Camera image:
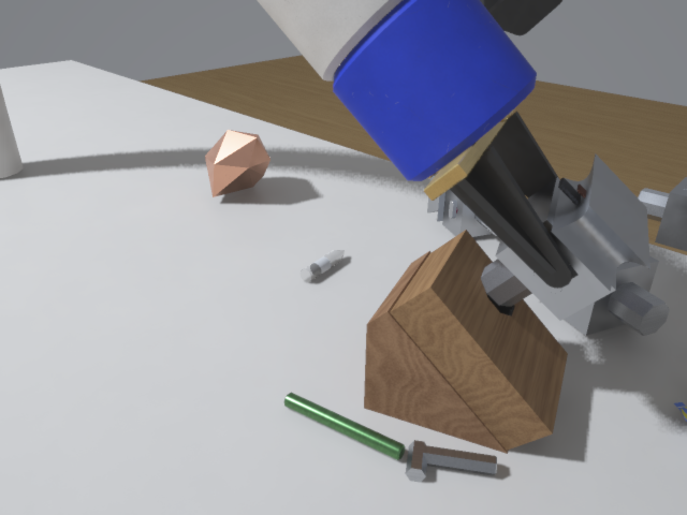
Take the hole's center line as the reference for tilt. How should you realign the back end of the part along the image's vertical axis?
Tilt it down
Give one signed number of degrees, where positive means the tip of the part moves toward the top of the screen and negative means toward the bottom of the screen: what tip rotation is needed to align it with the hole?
3
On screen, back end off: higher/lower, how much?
Higher, 3°
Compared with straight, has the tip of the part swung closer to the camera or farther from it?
farther
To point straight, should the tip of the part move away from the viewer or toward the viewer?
toward
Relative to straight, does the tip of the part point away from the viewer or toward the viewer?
away
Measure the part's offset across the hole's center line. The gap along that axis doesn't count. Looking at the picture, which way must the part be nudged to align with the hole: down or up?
Down
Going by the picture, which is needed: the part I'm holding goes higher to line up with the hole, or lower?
lower
